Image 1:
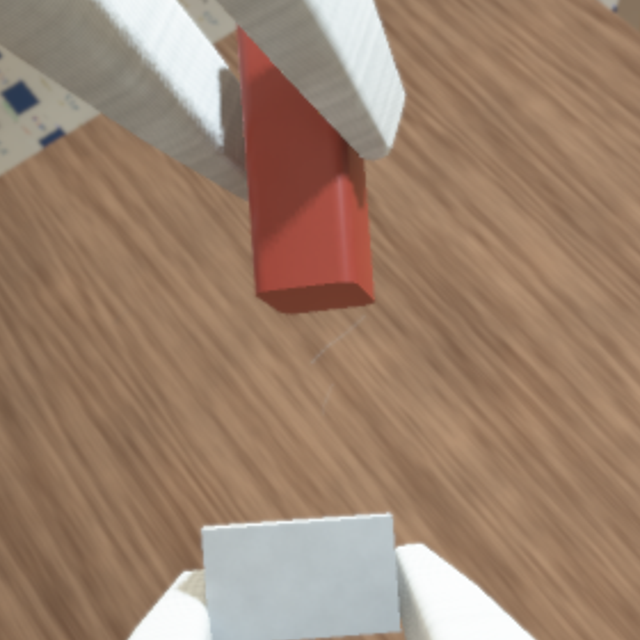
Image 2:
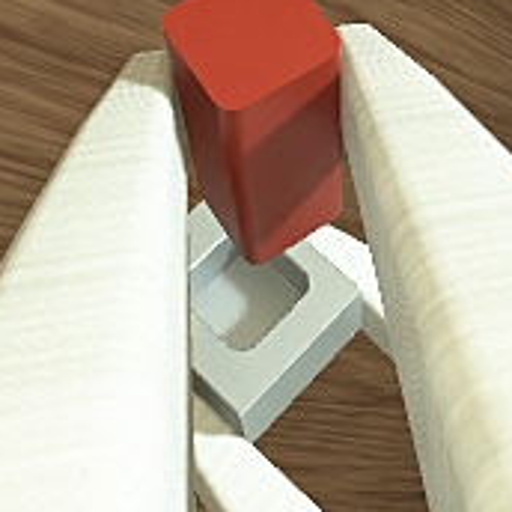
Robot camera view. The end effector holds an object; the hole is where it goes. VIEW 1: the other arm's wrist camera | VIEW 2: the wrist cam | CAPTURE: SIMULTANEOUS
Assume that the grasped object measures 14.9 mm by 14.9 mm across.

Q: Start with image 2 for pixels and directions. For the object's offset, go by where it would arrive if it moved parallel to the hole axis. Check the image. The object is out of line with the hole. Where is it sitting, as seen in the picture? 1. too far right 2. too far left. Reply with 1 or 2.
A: 1
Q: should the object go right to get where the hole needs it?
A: no
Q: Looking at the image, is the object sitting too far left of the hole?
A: No
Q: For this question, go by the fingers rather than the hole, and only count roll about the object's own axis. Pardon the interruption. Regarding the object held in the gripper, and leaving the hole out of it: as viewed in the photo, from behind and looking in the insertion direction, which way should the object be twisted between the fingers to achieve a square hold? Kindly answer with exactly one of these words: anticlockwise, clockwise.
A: clockwise
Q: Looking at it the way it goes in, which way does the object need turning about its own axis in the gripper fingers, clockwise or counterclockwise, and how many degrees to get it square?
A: 25° clockwise
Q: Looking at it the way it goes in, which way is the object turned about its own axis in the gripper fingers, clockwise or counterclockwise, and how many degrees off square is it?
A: 25° counterclockwise
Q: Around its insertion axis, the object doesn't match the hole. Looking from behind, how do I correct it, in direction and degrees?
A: Counter-clockwise by 13°
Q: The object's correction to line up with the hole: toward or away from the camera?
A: Away
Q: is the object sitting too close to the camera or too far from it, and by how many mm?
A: too close to the camera, 2 mm
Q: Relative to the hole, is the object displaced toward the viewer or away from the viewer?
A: Toward the viewer
